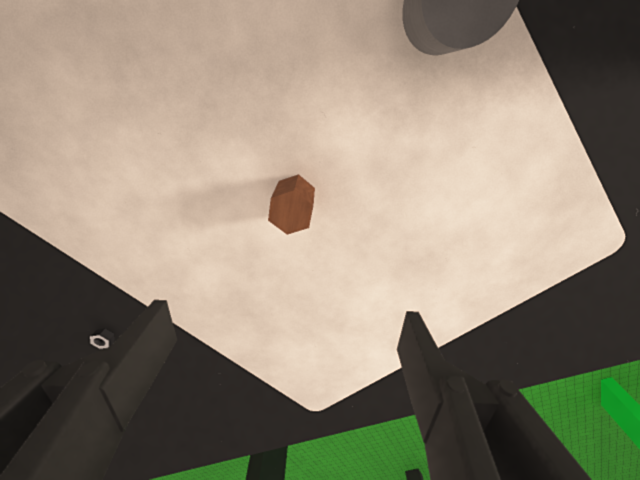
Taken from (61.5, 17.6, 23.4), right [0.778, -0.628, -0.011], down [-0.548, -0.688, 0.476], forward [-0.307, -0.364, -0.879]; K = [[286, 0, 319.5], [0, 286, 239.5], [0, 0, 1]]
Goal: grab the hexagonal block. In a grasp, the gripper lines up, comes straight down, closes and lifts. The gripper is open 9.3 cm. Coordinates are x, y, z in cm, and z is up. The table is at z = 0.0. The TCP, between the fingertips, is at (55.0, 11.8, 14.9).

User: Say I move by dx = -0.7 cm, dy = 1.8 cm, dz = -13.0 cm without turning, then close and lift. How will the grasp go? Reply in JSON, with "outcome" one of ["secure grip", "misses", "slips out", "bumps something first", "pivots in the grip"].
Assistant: {"outcome": "secure grip"}

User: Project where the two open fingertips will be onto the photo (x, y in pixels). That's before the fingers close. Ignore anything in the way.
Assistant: (225, 192) and (342, 198)

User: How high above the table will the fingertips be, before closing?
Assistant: 1.9 cm
